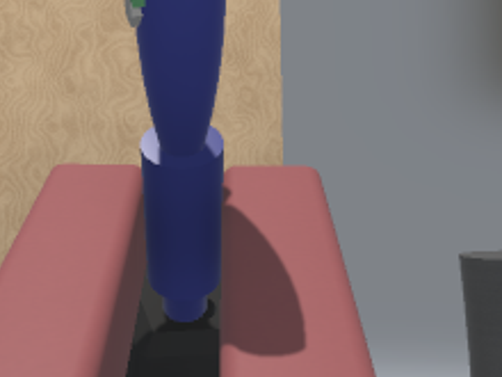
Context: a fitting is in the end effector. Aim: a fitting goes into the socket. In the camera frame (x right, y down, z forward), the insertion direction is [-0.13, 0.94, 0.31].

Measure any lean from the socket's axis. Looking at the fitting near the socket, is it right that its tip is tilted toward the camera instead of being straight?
No

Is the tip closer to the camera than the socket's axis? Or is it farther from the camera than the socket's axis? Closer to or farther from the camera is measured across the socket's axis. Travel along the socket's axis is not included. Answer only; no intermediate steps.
closer

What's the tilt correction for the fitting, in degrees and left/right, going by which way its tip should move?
7° left

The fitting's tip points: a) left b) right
b

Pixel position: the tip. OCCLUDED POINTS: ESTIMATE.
(184, 307)

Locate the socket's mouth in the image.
(193, 306)

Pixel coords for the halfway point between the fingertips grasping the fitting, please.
(184, 218)

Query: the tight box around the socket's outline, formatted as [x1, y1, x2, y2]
[169, 292, 216, 320]

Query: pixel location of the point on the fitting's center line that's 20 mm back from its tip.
(182, 180)

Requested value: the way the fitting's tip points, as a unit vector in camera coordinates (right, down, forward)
[0.01, 0.88, 0.47]

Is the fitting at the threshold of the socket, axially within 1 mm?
yes

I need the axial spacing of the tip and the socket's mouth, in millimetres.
0.7

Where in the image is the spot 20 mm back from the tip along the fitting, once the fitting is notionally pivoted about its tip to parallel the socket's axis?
(205, 166)

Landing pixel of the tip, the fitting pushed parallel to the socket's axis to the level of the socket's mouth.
(184, 311)
